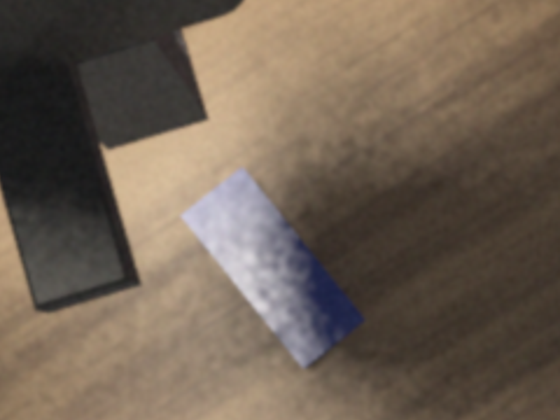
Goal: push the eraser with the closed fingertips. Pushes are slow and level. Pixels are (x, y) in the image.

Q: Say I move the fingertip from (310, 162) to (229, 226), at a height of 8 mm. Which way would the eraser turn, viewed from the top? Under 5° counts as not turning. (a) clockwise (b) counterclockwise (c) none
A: b
